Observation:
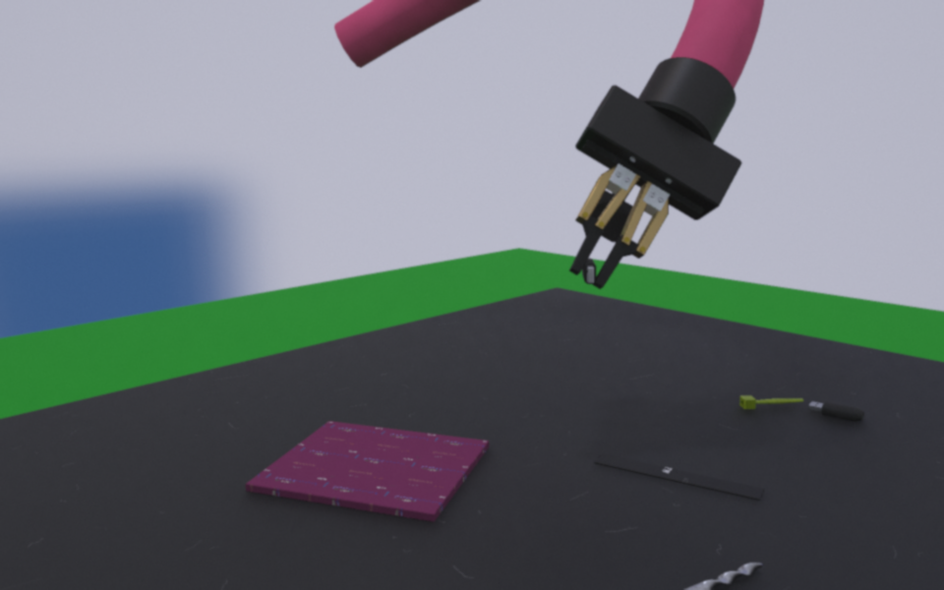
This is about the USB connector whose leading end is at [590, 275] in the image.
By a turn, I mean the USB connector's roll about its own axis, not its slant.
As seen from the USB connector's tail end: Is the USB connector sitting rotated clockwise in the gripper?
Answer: Yes

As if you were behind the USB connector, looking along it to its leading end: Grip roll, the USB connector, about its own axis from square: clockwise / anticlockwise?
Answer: Clockwise

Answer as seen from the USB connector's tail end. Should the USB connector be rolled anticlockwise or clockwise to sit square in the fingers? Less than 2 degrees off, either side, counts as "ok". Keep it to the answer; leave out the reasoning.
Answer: Anticlockwise

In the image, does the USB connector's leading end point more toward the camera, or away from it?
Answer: Toward

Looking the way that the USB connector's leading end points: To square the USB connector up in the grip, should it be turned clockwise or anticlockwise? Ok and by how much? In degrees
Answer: Anticlockwise, 31 degrees
